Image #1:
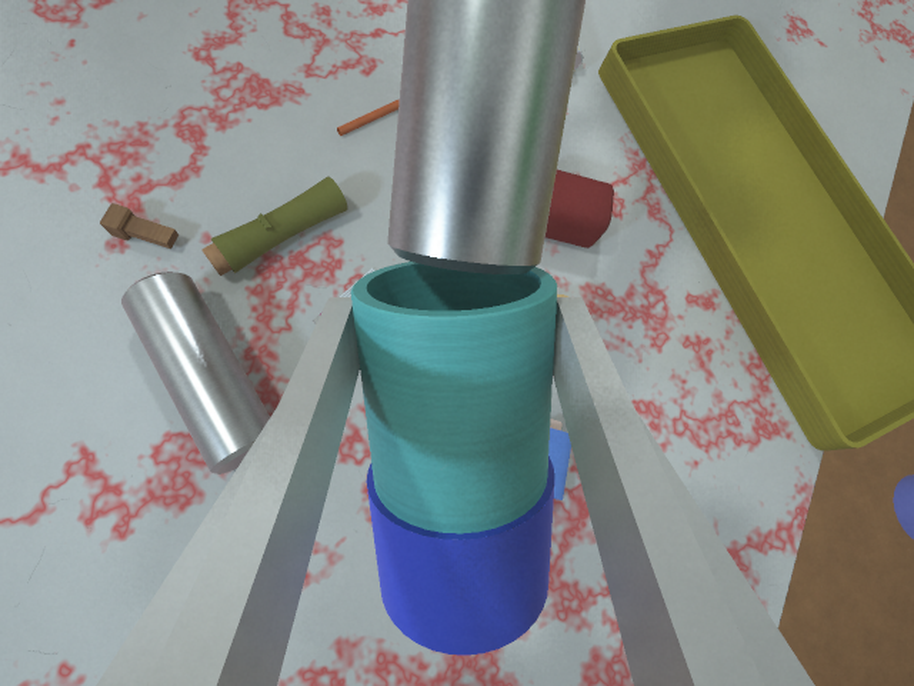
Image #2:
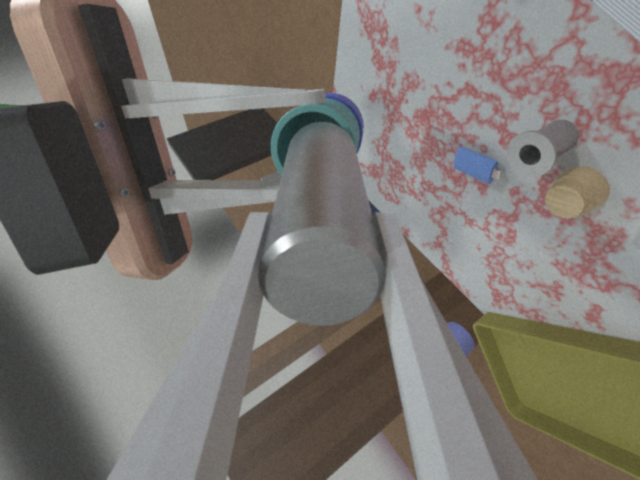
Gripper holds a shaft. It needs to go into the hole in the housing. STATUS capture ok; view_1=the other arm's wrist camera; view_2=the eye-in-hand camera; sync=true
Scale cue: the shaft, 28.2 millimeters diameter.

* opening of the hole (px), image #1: (453, 281)
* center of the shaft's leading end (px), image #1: (462, 261)
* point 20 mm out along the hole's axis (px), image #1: (449, 163)
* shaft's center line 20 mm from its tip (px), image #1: (477, 146)
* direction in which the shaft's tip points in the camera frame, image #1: [-0.12, 0.95, 0.28]
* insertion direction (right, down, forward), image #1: [0.03, 0.92, 0.40]
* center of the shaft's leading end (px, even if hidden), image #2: (321, 155)
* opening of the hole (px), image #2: (312, 150)
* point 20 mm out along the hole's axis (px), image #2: (304, 160)
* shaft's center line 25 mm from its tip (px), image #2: (321, 179)
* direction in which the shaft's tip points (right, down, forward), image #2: [0.01, -0.55, 0.84]
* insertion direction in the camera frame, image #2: [0.14, -0.42, 0.90]
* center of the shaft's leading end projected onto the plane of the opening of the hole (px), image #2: (322, 154)
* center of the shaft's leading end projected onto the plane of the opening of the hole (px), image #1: (463, 274)
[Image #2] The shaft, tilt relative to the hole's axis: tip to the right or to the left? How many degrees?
left, 7.6°
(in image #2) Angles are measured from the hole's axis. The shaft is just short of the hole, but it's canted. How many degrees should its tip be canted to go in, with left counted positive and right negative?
-7.6°
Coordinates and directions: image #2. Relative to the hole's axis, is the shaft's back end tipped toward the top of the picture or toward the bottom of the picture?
down
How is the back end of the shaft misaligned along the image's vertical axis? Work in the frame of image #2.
Tilted down
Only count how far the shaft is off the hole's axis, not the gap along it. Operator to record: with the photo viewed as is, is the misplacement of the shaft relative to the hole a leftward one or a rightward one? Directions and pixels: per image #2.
Rightward
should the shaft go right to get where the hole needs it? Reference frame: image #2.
no
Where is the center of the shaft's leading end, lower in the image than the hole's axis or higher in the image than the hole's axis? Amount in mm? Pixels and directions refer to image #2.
lower, 1 mm
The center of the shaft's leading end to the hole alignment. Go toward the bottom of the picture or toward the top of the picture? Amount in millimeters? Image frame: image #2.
up, 1 mm
